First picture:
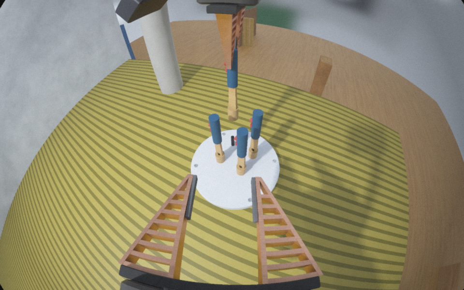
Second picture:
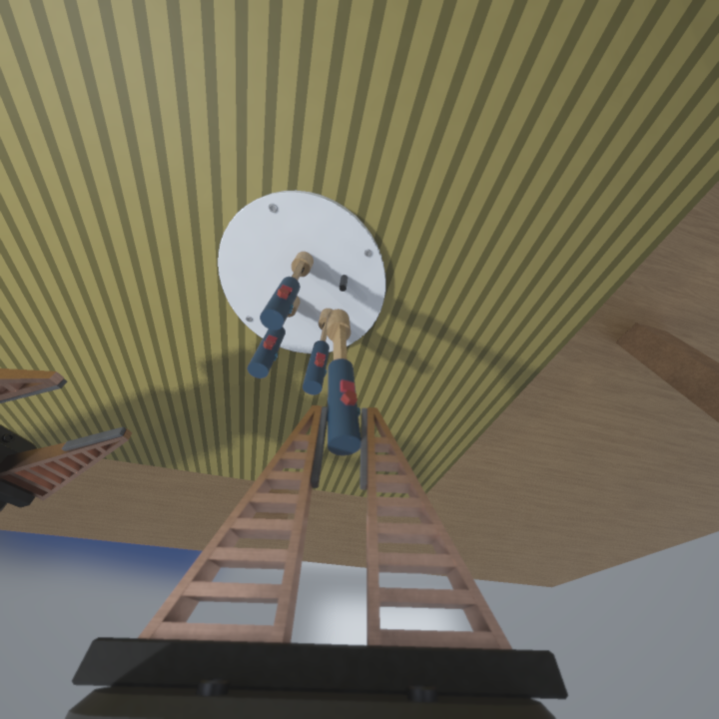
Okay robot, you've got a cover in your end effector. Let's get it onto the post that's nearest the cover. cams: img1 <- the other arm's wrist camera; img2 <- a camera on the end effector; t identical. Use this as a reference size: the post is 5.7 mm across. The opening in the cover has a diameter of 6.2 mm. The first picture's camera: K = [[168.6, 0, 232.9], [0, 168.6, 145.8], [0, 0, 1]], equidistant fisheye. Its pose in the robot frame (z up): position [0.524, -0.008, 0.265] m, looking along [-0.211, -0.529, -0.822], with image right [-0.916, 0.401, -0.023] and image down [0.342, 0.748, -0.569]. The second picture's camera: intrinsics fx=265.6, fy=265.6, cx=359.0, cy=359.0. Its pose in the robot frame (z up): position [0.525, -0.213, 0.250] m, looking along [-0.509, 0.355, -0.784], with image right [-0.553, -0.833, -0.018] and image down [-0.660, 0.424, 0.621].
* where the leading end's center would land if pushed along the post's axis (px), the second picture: (342, 290)
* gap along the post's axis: 41.3 mm
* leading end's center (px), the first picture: (233, 117)
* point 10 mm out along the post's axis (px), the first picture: (232, 132)
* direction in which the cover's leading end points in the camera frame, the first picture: [0.01, 0.65, 0.76]
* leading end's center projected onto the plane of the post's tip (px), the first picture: (233, 136)
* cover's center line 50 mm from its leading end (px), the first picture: (232, 84)
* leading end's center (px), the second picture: (338, 318)
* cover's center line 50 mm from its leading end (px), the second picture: (340, 369)
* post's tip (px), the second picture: (342, 288)

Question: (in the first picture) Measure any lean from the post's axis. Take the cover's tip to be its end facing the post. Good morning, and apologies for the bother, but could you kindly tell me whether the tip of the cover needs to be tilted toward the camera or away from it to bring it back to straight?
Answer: Away

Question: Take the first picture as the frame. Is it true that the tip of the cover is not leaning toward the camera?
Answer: No
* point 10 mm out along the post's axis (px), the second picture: (341, 294)
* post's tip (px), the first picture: (232, 136)

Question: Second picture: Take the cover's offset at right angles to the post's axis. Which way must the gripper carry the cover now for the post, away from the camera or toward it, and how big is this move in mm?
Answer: Toward the camera, 2.0 mm.

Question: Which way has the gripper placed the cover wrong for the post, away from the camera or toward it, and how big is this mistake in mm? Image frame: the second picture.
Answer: Away from the camera, 2.0 mm.

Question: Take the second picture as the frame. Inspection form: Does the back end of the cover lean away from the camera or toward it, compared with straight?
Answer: The back end leans 1.6° toward the camera.

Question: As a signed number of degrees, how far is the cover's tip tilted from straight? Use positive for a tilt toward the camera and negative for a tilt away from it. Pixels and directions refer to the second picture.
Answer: -1.6°
